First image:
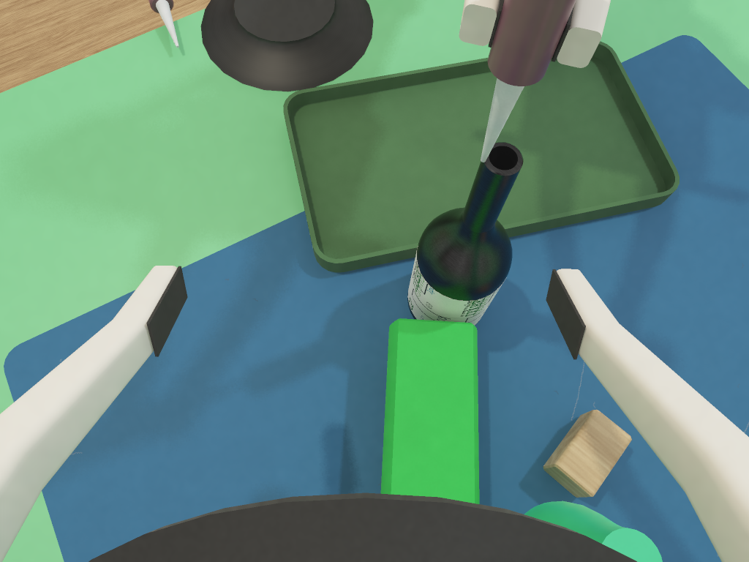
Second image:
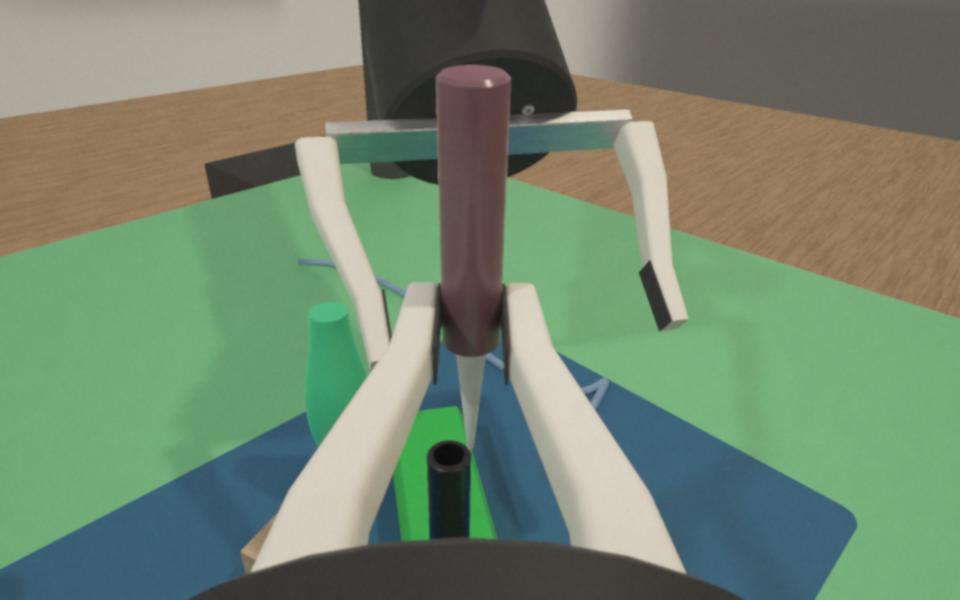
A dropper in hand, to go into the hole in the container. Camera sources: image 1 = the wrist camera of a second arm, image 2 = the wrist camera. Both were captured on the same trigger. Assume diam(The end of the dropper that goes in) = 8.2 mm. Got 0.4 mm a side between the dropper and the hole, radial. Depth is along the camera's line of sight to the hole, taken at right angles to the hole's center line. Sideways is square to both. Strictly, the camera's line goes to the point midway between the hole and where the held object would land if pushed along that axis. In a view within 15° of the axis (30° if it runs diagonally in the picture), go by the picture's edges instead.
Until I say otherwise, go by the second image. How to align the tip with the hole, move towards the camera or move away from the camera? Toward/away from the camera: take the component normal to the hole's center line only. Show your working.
The second image: tip at [470, 447], hole at [448, 454]
The first image: tip at [483, 160], hole at [503, 157]
Let g be the gap along the axis, d the offset away from the second image's camera, and s the offset to the right in the second image
s ≈ 6.1 mm
In the second image it looks 1.9 mm out along the axis: 0.72 g + 0.7 d - 0.02 s = 1.9
In the first image it looks -2.7 mm out along the axis: 0.61 g - 0.78 d - 0.13 s = -2.7
Solving: g = 0.2 mm, d = 2.6 mm
Answer: towards
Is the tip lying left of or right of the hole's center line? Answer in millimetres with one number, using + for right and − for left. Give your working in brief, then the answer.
Tip at [470, 447], hole at [448, 454]
Gap along the axis ≈ 0.2 mm
Pushed straight in, it lands at [470, 447]
Its miss has a component of 21.3 px right
Scale that way ≈ 3.51 px/mm
Offset = 21.3 / 3.51 = 6.1 mm
Answer: 6.1
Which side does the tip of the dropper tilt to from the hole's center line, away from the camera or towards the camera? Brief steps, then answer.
If it were straight, the dropper would be seen about 46° from end-on
It's seen about 44° from end-on
Its top leans 46 - 44 = 2° towards the camera, so its tip points away from the camera
Answer: away
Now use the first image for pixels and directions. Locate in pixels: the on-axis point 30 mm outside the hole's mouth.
[530, 91]
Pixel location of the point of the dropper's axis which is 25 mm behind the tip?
[503, 103]
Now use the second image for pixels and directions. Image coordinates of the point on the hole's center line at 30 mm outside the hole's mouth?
[448, 369]
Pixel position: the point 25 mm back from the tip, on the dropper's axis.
[470, 380]
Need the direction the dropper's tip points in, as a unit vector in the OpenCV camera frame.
[-0.01, 0.84, 0.54]
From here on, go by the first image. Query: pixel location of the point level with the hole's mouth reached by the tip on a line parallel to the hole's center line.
[483, 160]
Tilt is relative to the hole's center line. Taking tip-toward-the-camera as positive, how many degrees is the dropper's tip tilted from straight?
3 degrees
